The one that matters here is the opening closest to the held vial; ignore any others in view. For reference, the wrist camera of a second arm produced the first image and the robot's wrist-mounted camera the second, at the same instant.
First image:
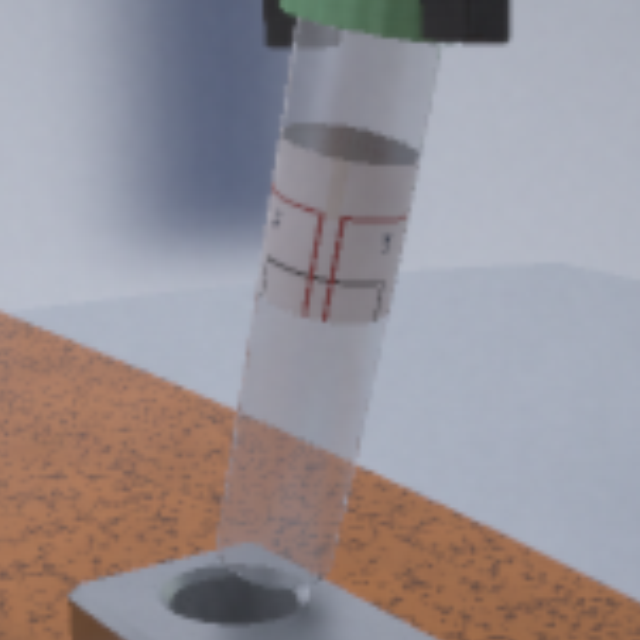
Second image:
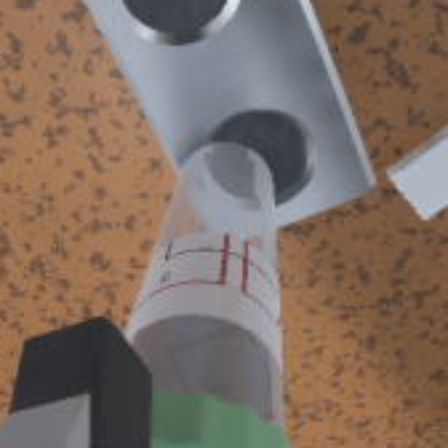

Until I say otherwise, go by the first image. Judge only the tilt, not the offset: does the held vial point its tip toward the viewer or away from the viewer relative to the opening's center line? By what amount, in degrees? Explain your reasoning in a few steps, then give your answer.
If it were straight, the held vial would be seen about 68° from end-on
It's seen about 56° from end-on
Its back end leans 68 - 56 = 12° toward the viewer, so its tip points away from the viewer
=> Away, 12°
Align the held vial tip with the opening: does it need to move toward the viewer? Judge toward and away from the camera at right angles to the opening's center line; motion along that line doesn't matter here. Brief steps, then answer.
The first image: tip at (273, 556), opening at (234, 592)
The second image: tip at (225, 186), opening at (258, 161)
Let g be the gap along the axis, d the offset away from the first image's camera, and s the offset to the right in the first image
s ≈ 7.3 mm
In the first image it looks 6.7 mm out along the axis: 0.92 g + 0.4 d - 0.01 s = 6.7
In the second image it looks 4.3 mm out along the axis: 0.53 g + 0.78 d - 0.33 s = 4.3
Solving: g = 5.1 mm, d = 5.1 mm
=> Yes
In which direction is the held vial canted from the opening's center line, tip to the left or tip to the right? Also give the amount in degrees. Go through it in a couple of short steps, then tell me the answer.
Tip at (273, 556)
50 mm back along its center line: (320, 314)
If it were straight, that would be at (272, 292)
The difference has a component of 45.5 px to the right
At about 5.86 px/mm, that's 45.5 / 5.86 = 7.8 mm
Its back end leans asin(7.8 / 50) = 9° that way, so its tip points to the left
=> Left, 9°
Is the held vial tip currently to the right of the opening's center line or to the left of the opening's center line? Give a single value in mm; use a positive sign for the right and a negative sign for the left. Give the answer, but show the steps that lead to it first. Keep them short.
Tip at (273, 556), opening at (234, 592)
Gap along the axis ≈ 5.2 mm
Pushed straight in, it lands at (273, 582)
Its miss has a component of 39.0 px to the right
Scale that way ≈ 5.31 px/mm
Offset = 39.0 / 5.31 = 7.3 mm
=> 7.3
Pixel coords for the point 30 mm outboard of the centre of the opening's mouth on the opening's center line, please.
(232, 437)
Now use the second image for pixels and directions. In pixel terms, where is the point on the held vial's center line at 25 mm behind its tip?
(219, 227)
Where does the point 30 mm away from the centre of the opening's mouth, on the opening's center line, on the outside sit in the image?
(273, 239)
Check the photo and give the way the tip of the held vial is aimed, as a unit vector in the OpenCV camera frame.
[0.11, -0.20, 0.97]
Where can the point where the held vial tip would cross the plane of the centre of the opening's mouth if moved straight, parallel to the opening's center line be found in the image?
(224, 174)
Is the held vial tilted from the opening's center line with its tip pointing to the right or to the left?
Right
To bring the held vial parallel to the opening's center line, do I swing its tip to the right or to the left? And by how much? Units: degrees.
Left, 4°
